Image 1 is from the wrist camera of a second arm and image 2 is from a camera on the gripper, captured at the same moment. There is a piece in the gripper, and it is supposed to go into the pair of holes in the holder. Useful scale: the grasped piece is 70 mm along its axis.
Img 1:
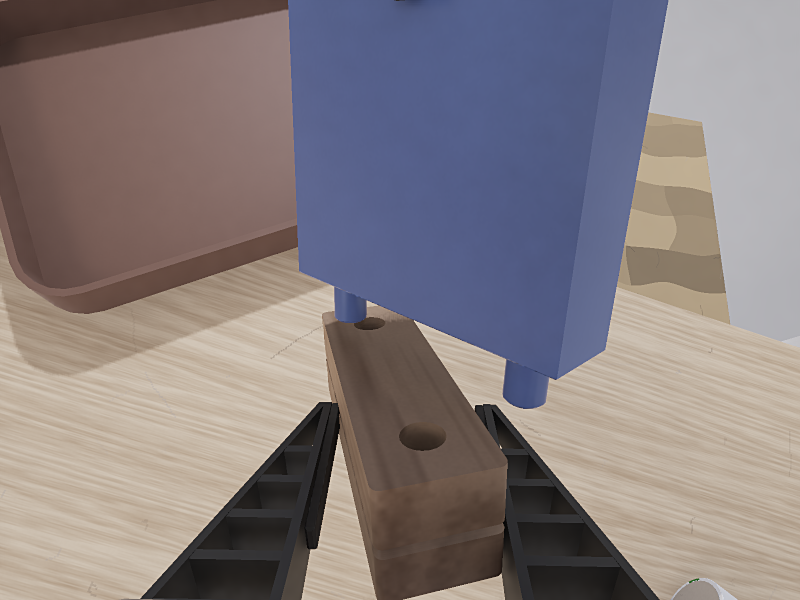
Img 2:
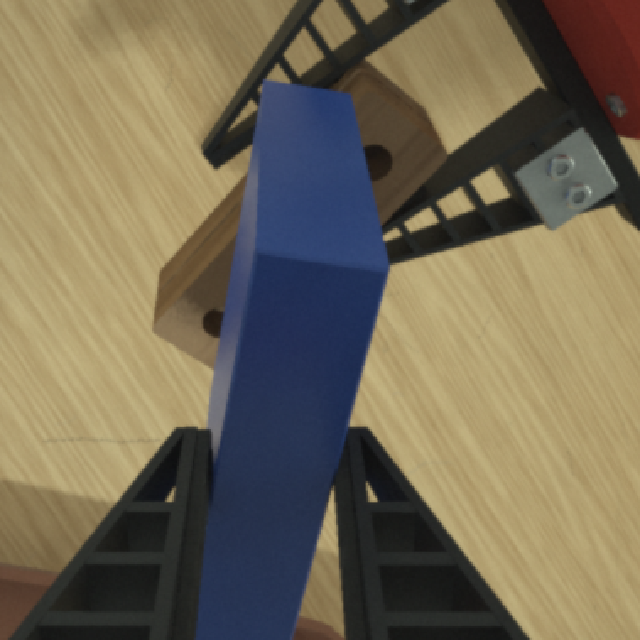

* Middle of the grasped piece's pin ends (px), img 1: (424, 352)
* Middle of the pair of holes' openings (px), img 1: (390, 368)
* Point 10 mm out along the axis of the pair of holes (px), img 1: (388, 323)
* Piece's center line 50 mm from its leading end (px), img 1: (437, 84)
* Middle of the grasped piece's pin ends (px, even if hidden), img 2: (274, 231)
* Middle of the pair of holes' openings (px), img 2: (292, 246)
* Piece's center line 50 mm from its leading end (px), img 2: (272, 388)
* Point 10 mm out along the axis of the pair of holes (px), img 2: (296, 273)
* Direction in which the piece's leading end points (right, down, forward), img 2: [0.01, -0.46, 0.89]
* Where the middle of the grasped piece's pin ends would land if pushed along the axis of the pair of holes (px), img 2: (273, 222)
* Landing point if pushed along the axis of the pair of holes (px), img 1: (424, 368)
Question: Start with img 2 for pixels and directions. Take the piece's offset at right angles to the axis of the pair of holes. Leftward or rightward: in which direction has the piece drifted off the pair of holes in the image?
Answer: Leftward
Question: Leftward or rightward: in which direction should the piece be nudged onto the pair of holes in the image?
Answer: Rightward
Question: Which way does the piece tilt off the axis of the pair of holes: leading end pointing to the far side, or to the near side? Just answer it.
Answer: Far side
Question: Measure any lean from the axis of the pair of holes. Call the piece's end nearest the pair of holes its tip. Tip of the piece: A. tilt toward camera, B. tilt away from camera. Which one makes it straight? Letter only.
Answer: A
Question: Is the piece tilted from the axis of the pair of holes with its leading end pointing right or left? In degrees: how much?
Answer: Right, 3°
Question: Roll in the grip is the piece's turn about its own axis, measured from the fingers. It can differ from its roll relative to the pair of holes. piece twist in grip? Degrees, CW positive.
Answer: +10°
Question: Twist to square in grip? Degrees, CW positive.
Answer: -10°
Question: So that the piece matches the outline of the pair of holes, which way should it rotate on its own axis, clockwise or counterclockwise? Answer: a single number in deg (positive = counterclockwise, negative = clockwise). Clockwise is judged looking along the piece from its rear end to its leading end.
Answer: -30
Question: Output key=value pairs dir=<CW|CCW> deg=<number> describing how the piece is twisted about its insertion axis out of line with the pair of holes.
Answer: dir=CCW deg=30
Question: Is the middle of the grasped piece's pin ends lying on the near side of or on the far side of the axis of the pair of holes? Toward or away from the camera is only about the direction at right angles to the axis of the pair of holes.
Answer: Near side
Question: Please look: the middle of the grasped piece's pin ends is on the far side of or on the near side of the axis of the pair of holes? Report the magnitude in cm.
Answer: Near side, 0.6 cm
